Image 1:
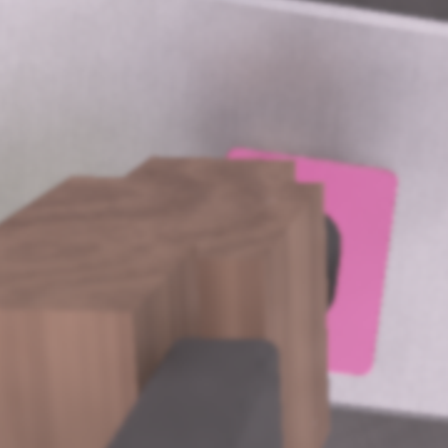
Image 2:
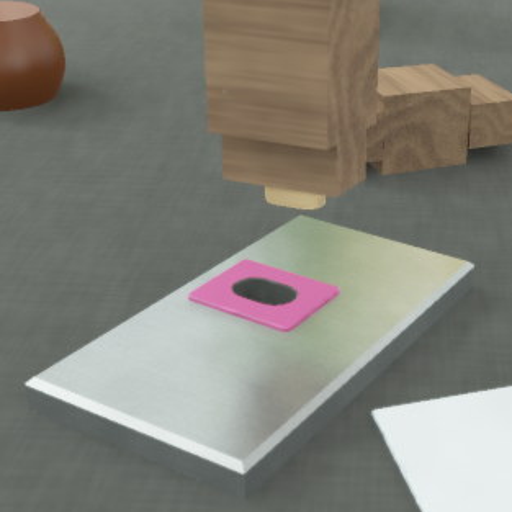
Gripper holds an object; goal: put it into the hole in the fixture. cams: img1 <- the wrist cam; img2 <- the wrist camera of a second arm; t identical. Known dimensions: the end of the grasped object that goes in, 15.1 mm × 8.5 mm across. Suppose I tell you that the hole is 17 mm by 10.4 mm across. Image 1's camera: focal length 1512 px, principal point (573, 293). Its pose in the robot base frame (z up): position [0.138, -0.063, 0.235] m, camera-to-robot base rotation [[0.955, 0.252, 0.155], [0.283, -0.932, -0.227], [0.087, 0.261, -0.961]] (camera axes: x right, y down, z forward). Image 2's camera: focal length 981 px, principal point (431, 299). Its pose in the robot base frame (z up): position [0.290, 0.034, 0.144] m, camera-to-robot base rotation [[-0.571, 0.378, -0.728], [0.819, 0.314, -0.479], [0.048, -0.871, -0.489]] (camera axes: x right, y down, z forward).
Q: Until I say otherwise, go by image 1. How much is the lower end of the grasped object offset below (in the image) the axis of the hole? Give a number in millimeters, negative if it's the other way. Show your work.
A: Tip at (239, 262), hole at (300, 265)
Gap along the axis ≈ 23.4 mm
Pushed straight in, it lands at (259, 222)
Its miss has a component of 44.3 px up in the image
Scale that way ≈ 6.88 px/mm
Offset = 44.3 / 6.88 = 6.4 mm
Answer: -6.4
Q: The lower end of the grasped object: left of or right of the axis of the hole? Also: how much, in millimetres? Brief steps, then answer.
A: Tip at (239, 262), hole at (300, 265)
Gap along the axis ≈ 23.4 mm
Pushed straight in, it lands at (259, 222)
Its miss has a component of 38.1 px left
Scale that way ≈ 7.14 px/mm
Offset = 38.1 / 7.14 = 5.3 mm
Answer: 5.3 mm left
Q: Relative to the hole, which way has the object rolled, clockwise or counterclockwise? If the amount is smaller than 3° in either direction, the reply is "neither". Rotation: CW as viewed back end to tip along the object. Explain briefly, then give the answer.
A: Across its tip, its midline runs from (207, 261) to (271, 263)
Matched to the hole, that would run from (207, 257) to (270, 267)
So it's rolled about 8° counterclockwise
Answer: Counterclockwise
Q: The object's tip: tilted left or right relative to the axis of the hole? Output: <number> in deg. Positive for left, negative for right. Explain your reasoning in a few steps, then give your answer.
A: Tip at (239, 262)
50 mm back along its center line: (122, 404)
If it were straight, that would be at (172, 390)
The difference has a component of 51.7 px left
At about 10.8 px/mm, that's 51.7 / 10.8 = 4.8 mm
Its back end leans asin(4.8 / 50) = 6° that way, so its tip points right
Answer: -6
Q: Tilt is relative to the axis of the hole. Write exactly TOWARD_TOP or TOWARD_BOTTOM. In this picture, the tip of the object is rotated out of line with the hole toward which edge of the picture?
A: TOWARD_TOP
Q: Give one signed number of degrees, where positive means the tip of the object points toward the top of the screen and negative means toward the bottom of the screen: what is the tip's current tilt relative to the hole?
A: 2
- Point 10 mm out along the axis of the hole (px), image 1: (293, 283)
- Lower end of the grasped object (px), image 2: (295, 202)
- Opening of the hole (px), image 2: (264, 290)
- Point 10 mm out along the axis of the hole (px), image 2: (263, 255)
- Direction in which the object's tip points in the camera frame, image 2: [-0.05, 0.91, 0.40]
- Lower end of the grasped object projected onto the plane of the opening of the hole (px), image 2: (297, 286)
